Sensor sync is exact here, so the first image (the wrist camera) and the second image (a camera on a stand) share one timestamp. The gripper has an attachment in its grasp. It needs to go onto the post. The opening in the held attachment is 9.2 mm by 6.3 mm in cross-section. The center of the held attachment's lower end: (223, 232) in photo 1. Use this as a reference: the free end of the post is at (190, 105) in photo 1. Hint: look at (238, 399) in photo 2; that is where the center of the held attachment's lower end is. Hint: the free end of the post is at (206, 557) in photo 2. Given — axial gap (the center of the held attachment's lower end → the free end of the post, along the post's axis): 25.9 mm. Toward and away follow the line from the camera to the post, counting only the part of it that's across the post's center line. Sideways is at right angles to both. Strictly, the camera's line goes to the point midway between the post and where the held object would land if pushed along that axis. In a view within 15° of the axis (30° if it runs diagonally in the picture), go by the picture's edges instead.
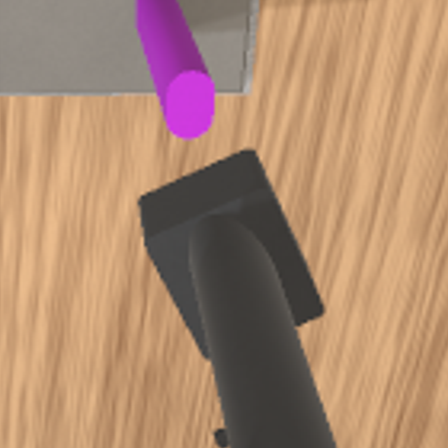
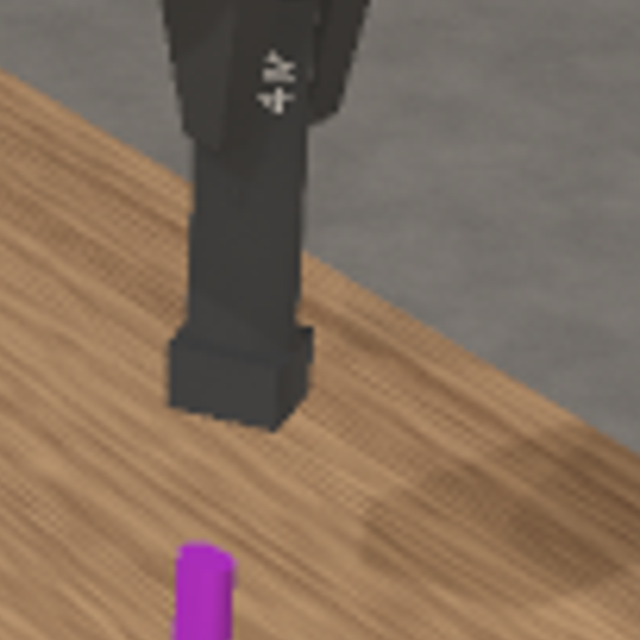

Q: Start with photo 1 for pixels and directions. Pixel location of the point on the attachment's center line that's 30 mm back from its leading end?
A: (271, 402)
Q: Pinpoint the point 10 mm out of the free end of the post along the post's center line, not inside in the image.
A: (202, 137)
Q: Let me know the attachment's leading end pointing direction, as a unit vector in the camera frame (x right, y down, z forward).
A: [0.00, -0.51, 0.86]
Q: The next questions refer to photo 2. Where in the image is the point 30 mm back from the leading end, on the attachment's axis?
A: (247, 194)
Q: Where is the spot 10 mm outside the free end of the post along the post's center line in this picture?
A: (210, 492)
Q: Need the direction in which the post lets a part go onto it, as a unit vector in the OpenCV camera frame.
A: [-0.03, 0.89, 0.45]
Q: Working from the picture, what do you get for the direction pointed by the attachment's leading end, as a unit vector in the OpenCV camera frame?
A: [-0.01, 0.88, 0.47]
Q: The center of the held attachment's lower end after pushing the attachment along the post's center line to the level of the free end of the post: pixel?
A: (227, 569)
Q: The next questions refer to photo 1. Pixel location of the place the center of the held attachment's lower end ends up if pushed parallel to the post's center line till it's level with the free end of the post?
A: (190, 137)
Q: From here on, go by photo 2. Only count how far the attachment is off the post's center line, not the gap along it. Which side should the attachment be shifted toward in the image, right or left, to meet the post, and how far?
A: Left, 3.0 mm
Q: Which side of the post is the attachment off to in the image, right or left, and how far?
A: Right, 3.0 mm
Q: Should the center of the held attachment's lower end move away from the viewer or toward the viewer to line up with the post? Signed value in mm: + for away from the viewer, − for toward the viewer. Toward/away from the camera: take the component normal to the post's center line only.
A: 2.9
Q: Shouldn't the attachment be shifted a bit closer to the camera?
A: No
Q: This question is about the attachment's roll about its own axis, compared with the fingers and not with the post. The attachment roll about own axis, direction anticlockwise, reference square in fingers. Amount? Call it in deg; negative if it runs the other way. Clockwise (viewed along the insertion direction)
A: 27
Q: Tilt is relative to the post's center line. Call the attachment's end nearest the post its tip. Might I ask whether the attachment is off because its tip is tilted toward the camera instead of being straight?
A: No
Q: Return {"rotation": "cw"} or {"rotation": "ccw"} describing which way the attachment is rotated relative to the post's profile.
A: {"rotation": "ccw"}
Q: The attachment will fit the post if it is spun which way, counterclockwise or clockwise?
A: clockwise
